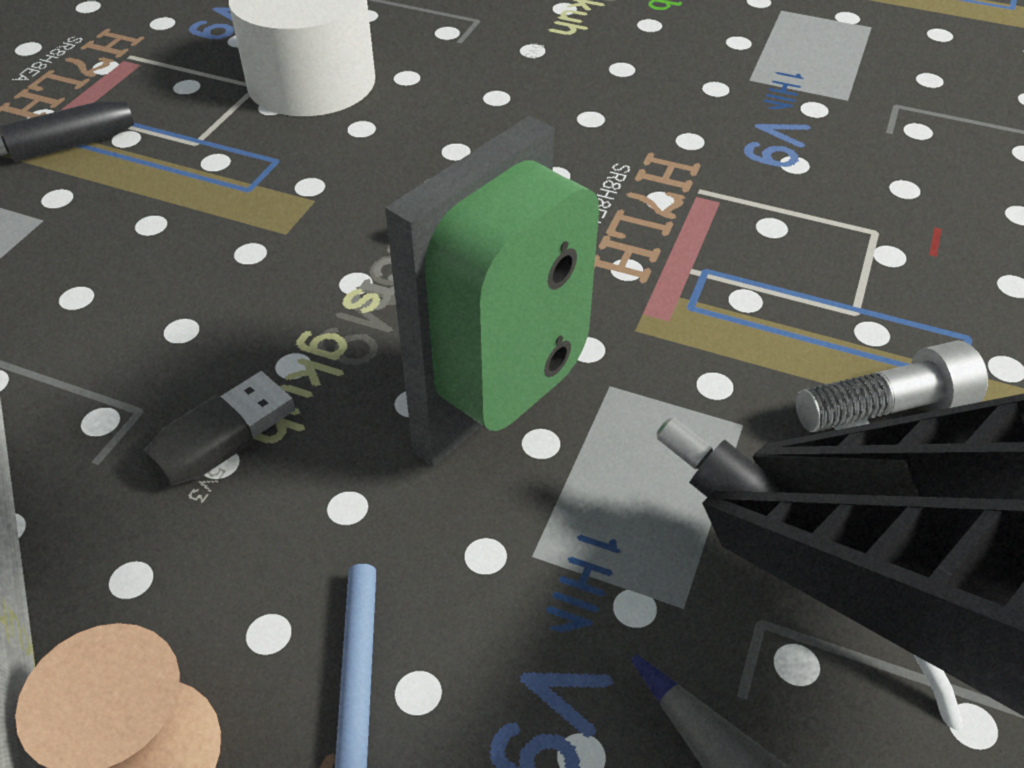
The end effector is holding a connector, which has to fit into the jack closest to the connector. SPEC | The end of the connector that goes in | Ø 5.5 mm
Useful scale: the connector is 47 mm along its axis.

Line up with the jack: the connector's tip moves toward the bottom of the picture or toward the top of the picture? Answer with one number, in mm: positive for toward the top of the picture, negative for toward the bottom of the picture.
0
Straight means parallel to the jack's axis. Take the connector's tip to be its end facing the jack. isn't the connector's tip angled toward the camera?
yes
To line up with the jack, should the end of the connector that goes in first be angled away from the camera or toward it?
away
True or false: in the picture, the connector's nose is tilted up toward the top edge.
True
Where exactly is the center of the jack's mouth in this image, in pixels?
[557, 358]
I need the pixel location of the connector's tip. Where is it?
[662, 425]
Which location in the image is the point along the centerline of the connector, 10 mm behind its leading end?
[702, 457]
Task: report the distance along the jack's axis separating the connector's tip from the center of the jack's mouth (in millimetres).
27
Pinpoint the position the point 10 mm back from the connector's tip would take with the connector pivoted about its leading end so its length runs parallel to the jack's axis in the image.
[705, 452]
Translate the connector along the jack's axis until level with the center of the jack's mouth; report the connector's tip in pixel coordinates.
[555, 359]
